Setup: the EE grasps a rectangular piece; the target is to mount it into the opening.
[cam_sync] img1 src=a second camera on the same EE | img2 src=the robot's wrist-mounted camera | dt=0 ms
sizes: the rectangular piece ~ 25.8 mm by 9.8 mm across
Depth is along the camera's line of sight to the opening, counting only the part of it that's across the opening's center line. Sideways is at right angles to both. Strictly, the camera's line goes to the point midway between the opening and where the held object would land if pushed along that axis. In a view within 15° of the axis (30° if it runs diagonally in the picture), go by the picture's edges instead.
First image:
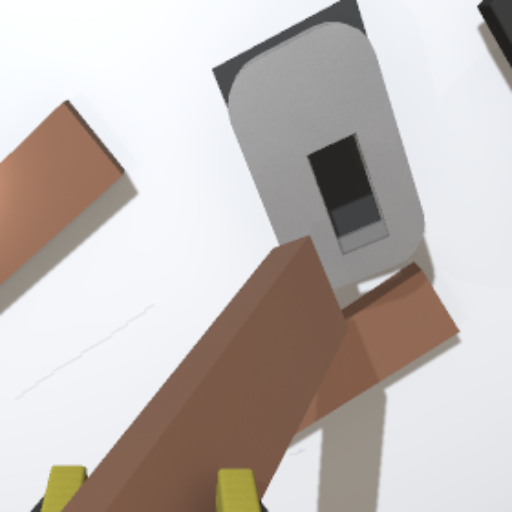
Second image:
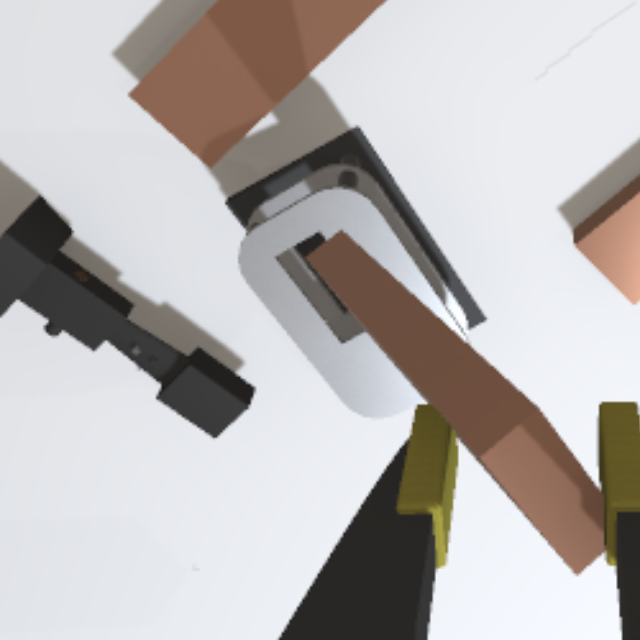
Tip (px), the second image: (359,287)
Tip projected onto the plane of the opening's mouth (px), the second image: (363,231)
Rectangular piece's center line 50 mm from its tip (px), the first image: (240,398)
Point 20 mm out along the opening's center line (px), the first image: (356,215)
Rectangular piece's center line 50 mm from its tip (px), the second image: (433,365)
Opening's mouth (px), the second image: (331,289)

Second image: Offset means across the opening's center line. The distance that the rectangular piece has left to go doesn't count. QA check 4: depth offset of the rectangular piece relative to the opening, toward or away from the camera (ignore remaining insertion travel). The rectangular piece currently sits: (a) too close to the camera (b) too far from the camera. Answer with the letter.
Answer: a
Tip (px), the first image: (311,289)
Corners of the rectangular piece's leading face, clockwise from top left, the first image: (273,247), (309,234), (348,329), (313,338)
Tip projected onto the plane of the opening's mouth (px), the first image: (305,250)

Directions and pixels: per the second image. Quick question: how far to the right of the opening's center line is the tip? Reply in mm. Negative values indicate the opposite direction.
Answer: 6.3

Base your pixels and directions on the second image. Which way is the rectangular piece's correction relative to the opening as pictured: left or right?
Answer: Left

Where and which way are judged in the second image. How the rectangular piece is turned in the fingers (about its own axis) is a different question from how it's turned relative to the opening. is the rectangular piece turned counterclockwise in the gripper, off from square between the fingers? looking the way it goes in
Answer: yes

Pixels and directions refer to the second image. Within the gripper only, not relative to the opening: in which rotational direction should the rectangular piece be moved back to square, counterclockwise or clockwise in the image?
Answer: Clockwise
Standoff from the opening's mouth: 31.6 mm
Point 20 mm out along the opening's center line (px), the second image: (326,327)

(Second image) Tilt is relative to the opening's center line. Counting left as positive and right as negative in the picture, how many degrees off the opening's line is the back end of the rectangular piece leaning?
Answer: -16°

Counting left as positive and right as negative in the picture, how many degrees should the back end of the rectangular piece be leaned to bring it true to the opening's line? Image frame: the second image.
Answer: 16°

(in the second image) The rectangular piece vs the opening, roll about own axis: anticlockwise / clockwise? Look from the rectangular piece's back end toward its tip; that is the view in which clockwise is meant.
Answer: Anticlockwise

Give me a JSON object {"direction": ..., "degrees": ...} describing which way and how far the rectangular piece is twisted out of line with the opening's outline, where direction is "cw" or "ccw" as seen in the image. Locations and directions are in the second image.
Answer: {"direction": "ccw", "degrees": 2}
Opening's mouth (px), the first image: (349,196)

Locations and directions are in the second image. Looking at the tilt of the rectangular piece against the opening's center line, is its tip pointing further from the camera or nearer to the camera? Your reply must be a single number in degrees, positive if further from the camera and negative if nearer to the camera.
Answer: 11

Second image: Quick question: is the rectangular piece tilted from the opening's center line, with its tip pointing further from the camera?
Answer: Yes

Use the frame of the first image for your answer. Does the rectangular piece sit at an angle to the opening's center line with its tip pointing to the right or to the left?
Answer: Right

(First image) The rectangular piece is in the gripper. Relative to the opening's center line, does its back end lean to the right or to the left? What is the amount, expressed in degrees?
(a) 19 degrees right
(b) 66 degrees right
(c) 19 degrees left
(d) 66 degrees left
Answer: c
